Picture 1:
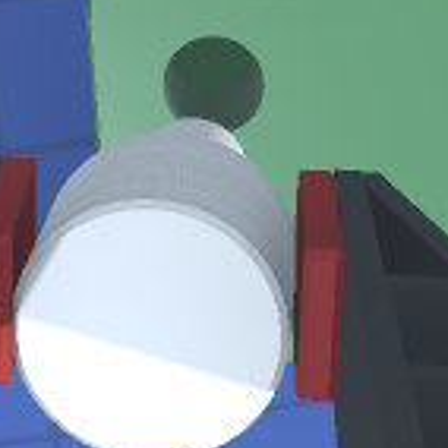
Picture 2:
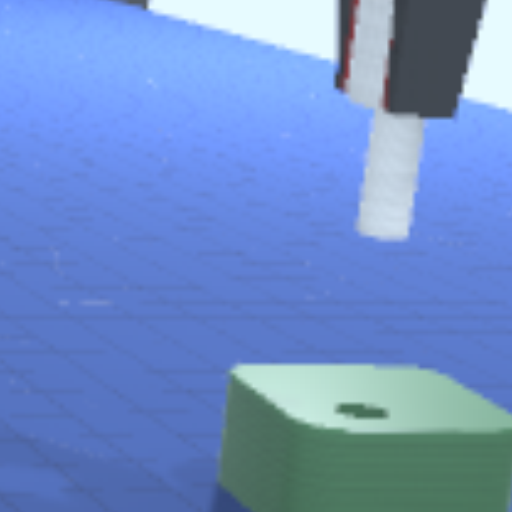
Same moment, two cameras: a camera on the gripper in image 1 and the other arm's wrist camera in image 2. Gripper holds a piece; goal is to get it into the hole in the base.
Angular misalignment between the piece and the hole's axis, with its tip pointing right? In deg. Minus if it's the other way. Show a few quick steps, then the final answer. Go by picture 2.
Tip at (382,232)
10 mm back along its center line: (391,169)
If it were straight, that would be at (390,169)
The difference has a component of 1.2 px right
At about 6.38 px/mm, that's 1.2 / 6.38 = 0.2 mm
Its tail end leans asin(0.2 / 10) = 1° that way, so its tip points left
Answer: -1
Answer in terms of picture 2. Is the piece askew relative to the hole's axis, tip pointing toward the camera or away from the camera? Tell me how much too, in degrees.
Away, 3°
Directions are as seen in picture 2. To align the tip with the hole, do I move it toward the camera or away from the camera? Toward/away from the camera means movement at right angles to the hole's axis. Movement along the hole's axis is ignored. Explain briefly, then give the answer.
Picture 2: tip at (382,232), hole at (362,411)
Picture 1: tip at (193,169), hole at (213,85)
Let g be the gap along the axis, d the offset away from picture 2's camera, and s the offset to the right in picture 2
s ≈ -0.5 mm
In picture 2 it looks 28.4 mm out along the axis: 0.97 g + 0.24 d = 28.4
In picture 1 it looks -1.2 mm across the axis (right is positive): 0.95 d - 0.32 s = -1.2
Solving: g = 29.6 mm, d = -1.4 mm
Answer: Away
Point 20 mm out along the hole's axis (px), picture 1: (210,147)
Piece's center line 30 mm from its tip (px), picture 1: (157,301)
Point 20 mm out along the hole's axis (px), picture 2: (377,291)
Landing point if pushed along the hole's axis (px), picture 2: (358,413)
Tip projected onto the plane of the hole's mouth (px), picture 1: (200,74)
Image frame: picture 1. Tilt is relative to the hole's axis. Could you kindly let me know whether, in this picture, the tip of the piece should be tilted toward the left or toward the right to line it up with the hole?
The tip should be tilted toward the left.
